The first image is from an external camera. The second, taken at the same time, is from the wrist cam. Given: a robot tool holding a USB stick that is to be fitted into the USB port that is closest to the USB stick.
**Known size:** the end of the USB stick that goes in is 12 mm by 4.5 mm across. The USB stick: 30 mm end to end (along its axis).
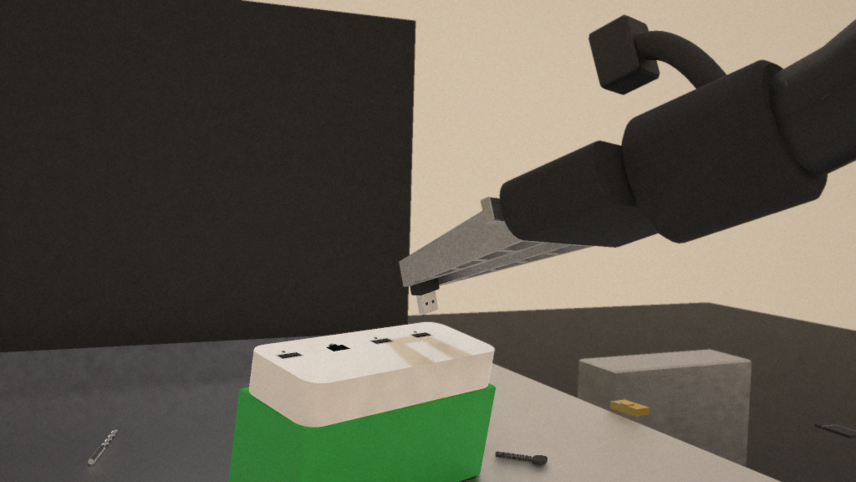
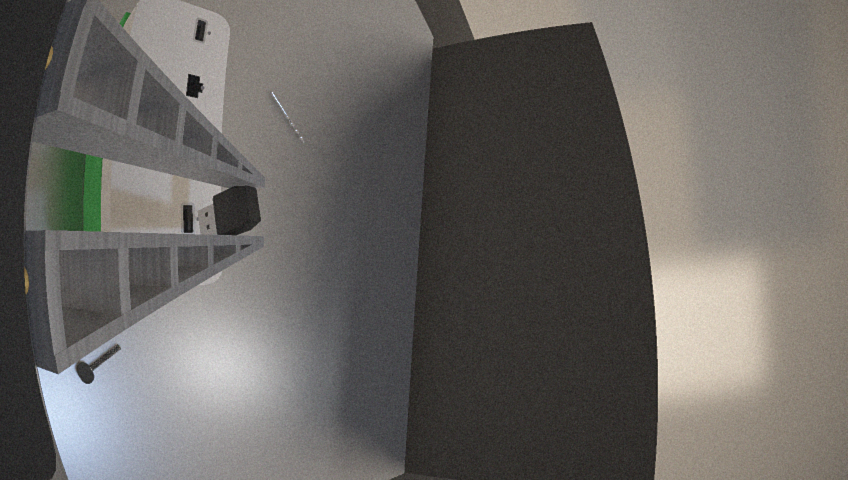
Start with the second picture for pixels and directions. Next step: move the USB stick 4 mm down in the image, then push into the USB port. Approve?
No. That move goes the wrong way. Swing the USB stick's back end 6° down in the image and 18° toward the camera, pivoting on its leading end. Move the USB stick 4 mm up in the image. Then push it straight in.

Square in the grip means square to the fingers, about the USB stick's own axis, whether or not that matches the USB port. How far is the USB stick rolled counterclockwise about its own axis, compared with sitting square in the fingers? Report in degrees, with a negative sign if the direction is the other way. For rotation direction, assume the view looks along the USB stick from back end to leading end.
-1

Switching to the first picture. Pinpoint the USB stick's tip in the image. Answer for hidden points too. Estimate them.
x=428, y=311

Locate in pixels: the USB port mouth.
x=421, y=335

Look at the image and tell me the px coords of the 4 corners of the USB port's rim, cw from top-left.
x=411, y=334, x=425, y=332, x=431, y=335, x=417, y=337

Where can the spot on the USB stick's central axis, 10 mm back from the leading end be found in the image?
x=426, y=295

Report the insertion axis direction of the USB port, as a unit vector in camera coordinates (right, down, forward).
[-0.16, 0.97, 0.19]

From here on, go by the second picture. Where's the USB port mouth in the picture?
x=188, y=218

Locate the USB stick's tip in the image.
x=202, y=224

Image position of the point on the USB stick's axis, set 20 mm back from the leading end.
x=234, y=211

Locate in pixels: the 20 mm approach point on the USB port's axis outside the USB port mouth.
x=206, y=213

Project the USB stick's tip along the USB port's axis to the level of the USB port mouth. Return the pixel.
x=190, y=227

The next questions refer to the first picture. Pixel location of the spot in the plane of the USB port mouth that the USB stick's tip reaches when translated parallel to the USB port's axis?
x=425, y=333
